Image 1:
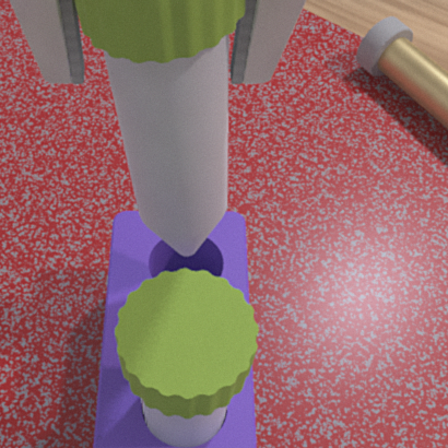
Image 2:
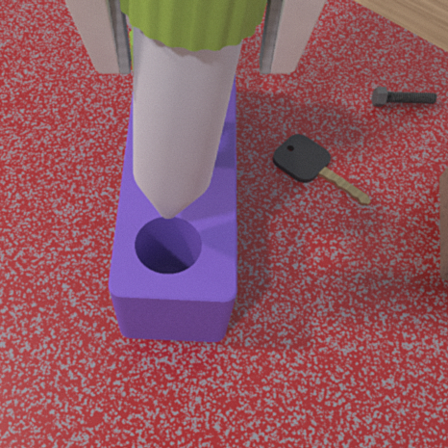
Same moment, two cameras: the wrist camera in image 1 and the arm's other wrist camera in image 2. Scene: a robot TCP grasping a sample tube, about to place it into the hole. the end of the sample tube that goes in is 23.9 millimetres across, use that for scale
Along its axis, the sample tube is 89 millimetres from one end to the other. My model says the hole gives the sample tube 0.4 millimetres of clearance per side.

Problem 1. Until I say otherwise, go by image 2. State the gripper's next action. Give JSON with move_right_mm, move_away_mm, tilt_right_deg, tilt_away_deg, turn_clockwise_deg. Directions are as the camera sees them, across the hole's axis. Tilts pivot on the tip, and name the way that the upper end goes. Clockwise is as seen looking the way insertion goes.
{"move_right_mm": -0.1, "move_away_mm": -4.2, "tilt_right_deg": -4, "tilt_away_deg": 0, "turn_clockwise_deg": 0}
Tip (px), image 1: [186, 247]
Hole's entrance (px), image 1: [185, 262]
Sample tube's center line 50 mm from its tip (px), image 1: [173, 118]
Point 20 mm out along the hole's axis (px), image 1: [186, 226]
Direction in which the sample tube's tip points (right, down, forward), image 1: [0.11, 0.46, 0.88]
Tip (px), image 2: [168, 211]
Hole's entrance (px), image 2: [168, 244]
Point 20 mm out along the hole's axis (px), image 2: [167, 213]
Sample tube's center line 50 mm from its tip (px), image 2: [180, 98]
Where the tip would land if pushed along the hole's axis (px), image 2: [168, 234]
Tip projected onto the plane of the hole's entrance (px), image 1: [186, 273]

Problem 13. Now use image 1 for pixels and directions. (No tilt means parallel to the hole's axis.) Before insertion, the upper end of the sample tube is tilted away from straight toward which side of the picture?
Left

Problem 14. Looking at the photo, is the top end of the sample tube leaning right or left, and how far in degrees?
Left, 4°
